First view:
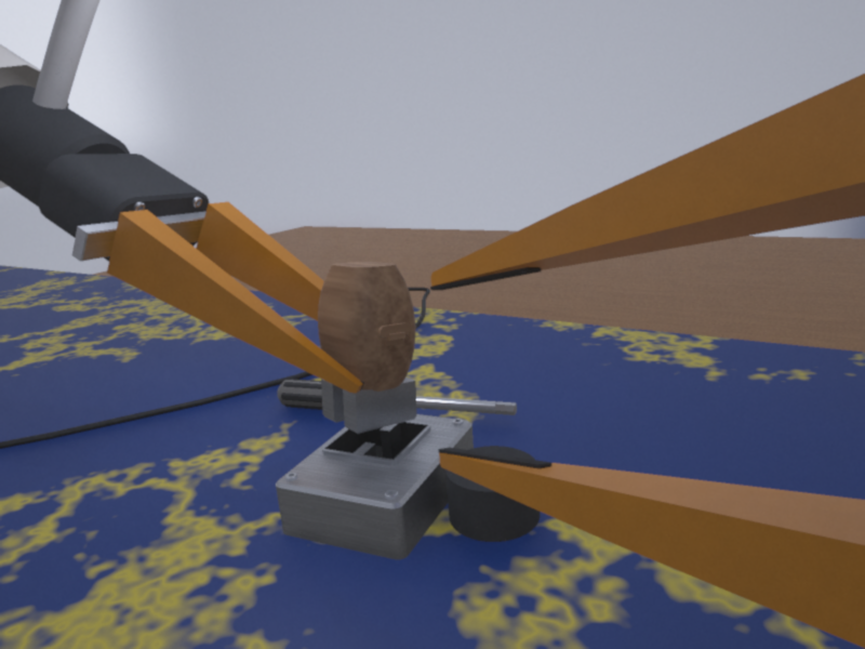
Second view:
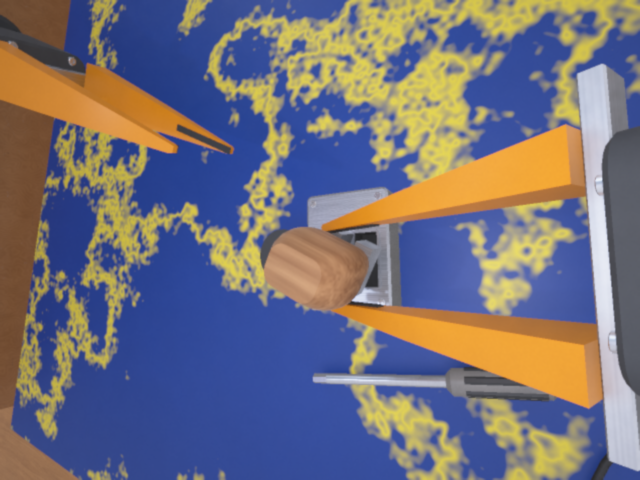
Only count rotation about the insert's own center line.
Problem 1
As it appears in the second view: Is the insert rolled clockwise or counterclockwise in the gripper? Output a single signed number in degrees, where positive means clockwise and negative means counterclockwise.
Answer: 29
